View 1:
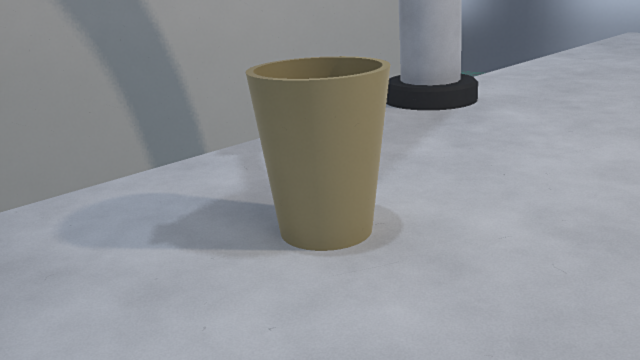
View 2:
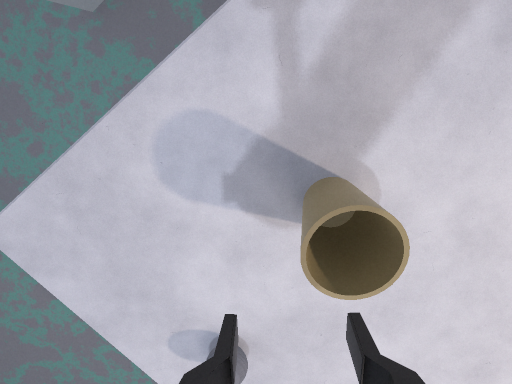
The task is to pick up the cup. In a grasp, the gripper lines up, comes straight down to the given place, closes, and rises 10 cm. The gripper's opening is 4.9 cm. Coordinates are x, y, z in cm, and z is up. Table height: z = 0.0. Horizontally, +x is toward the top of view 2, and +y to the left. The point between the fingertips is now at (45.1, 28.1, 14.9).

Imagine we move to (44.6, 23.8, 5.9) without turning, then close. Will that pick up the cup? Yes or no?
No

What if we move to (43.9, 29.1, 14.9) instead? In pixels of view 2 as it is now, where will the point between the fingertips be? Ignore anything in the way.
(268, 346)

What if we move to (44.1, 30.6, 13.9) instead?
(237, 327)

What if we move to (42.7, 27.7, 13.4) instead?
(295, 343)

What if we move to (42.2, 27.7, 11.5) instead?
(293, 326)
